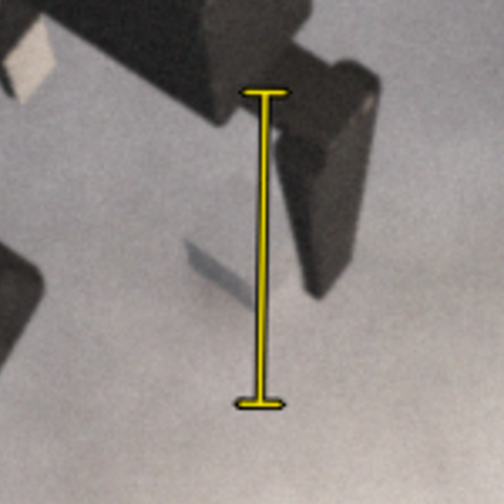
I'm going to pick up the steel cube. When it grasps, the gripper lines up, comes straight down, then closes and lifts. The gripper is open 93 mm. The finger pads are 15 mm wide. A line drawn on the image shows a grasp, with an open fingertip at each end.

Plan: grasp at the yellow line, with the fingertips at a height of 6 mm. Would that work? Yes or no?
Yes
